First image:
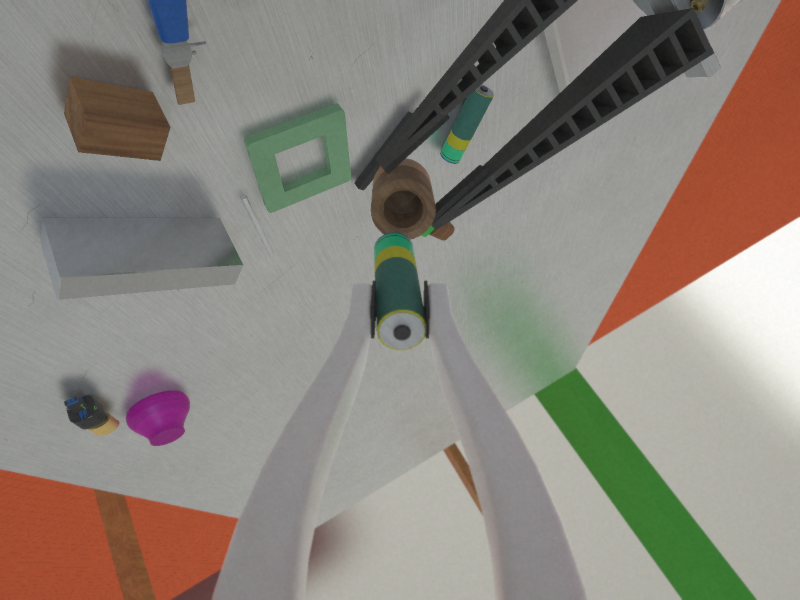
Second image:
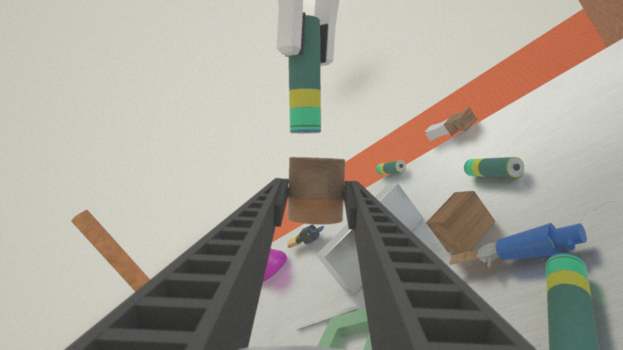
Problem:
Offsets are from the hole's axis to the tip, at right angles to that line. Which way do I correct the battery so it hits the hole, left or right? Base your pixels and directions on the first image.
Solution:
right
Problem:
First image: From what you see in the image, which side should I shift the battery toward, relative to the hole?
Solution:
The right
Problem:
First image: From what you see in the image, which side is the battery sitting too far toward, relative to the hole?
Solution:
The left
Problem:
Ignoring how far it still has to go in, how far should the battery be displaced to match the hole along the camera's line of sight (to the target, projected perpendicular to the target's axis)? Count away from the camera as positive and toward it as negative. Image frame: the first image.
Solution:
-10.3 mm
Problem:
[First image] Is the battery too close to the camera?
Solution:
No.
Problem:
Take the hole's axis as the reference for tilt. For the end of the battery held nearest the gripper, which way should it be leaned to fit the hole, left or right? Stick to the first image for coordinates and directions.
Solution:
left
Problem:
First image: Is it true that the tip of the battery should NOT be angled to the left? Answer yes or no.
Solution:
yes
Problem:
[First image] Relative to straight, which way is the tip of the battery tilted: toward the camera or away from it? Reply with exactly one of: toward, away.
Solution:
toward
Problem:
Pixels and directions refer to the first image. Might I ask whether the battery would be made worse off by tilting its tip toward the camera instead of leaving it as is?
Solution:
Yes
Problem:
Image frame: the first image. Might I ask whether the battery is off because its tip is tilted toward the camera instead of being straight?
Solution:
Yes
